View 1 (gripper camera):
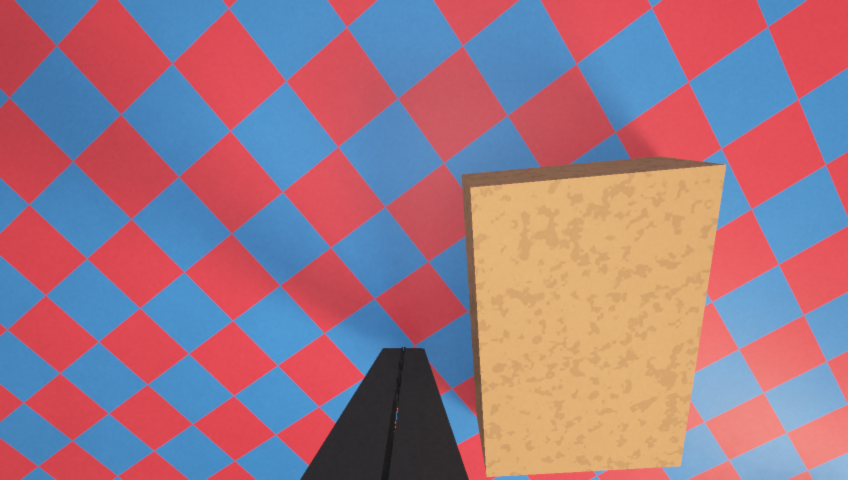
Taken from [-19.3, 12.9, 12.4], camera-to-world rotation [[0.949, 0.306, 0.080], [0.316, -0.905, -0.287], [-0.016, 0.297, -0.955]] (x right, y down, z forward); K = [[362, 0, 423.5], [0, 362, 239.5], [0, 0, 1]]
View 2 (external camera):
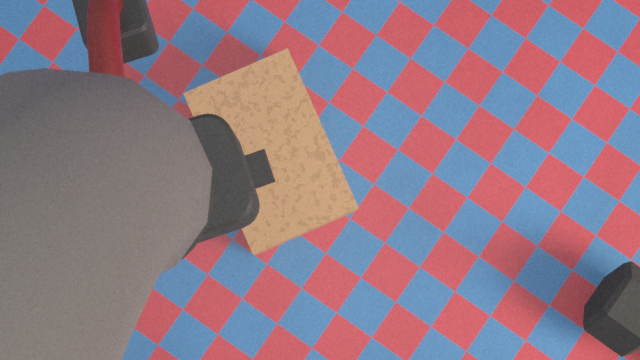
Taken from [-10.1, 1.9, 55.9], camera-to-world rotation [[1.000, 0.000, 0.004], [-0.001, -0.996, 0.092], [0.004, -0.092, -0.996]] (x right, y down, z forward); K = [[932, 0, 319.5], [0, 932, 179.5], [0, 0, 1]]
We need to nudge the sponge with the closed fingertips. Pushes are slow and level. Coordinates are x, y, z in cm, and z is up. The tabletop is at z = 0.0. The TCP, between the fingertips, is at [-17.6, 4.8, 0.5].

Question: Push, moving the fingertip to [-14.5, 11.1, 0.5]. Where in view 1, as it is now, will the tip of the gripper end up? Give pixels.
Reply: [545, 226]

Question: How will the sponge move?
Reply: It slides, and turns clockwise by about 30° (seen from above).

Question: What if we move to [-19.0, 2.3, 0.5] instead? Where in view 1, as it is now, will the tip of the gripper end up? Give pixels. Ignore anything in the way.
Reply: [352, 392]

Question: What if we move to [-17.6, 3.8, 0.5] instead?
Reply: [396, 374]
